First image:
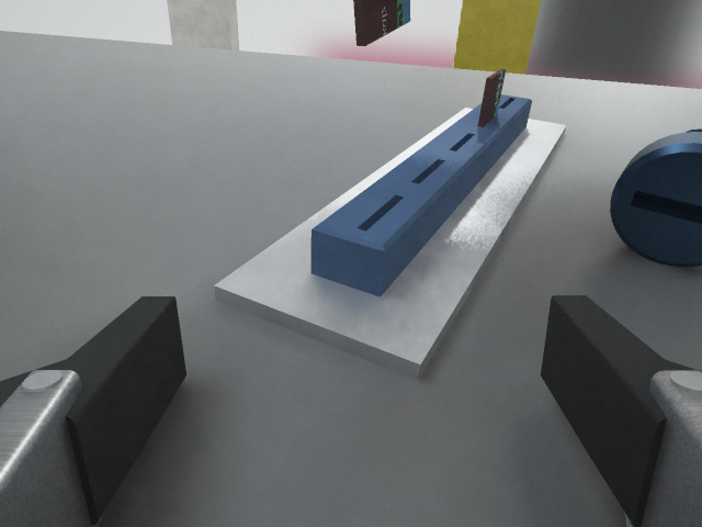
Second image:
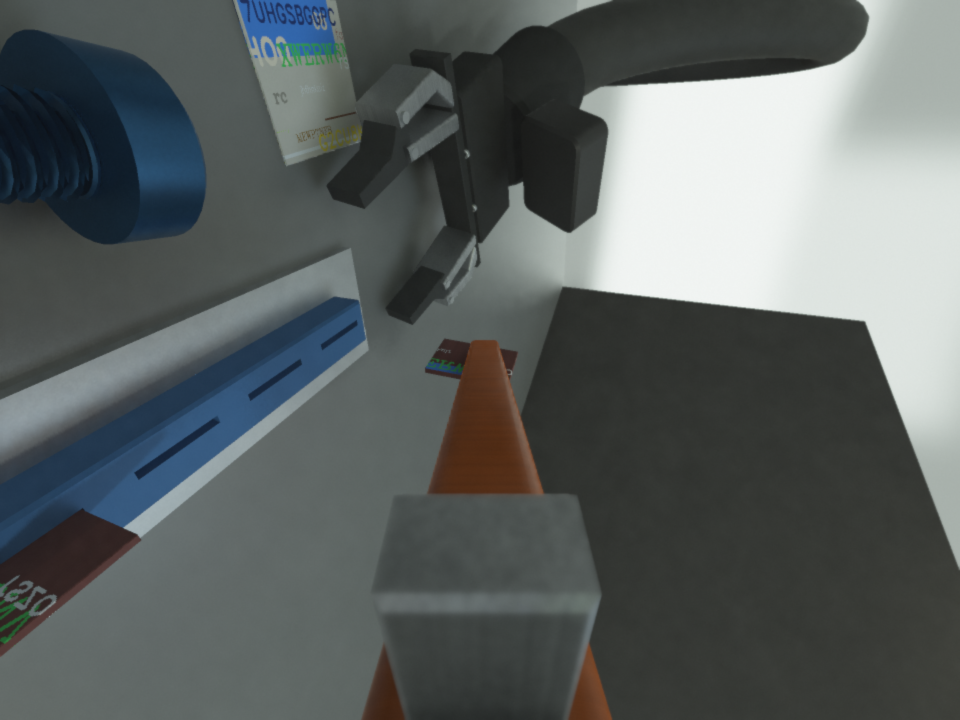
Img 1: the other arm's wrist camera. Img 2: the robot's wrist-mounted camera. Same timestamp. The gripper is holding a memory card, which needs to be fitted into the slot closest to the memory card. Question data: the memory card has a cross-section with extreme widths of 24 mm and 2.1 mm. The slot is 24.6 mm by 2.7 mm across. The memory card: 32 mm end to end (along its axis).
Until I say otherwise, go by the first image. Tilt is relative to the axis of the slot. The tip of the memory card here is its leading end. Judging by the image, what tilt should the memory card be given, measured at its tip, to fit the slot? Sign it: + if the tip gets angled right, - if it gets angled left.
-7°
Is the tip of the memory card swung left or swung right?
It's swung right.
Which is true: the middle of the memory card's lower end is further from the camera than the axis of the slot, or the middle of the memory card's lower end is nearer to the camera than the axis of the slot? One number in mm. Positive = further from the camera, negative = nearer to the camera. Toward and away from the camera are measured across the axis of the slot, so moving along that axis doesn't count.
-0.4
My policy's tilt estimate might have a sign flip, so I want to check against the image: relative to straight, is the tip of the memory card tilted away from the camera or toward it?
The tip is tilted away from the camera.
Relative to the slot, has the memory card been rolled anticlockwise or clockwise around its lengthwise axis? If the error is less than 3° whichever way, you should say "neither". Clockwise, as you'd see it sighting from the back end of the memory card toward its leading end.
neither
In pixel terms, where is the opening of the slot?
[382, 211]
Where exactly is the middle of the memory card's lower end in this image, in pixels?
[385, 33]
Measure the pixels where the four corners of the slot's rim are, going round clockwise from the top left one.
[356, 228], [395, 194], [404, 197], [366, 231]
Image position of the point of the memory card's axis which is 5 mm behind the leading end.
[384, 8]
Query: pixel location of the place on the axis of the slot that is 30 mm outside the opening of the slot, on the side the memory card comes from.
[392, 97]
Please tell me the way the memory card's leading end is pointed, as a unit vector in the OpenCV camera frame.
[0.08, 0.81, 0.58]
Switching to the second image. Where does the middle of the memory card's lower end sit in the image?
[434, 354]
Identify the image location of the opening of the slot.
[340, 334]
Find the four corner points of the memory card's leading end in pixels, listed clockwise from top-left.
[444, 338], [443, 342], [424, 372], [424, 368]
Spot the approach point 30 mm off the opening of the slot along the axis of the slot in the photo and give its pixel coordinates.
[401, 345]
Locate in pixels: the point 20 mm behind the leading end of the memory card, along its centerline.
[483, 363]
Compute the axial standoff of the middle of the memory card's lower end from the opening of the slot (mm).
44.0
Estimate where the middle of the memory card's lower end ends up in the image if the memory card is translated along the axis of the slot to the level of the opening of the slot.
[343, 337]
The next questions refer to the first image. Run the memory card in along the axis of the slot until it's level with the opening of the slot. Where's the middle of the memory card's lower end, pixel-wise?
[371, 211]
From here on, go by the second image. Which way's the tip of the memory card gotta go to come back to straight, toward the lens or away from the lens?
Away
